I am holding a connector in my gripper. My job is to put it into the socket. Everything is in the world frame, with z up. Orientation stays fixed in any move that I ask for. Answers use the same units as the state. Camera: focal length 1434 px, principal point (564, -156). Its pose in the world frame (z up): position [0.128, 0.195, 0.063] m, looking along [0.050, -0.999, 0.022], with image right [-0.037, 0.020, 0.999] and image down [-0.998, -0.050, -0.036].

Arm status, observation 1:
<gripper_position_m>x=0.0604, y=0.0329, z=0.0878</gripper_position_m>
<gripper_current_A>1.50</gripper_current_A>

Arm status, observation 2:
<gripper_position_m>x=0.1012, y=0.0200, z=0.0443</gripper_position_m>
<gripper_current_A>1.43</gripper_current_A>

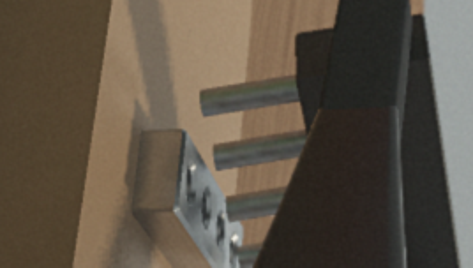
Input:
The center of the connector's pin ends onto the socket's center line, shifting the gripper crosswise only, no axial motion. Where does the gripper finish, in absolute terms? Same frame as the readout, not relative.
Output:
x=0.0971, y=0.0201, z=0.0443

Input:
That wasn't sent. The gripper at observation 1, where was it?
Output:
x=0.0604, y=0.0329, z=0.0878
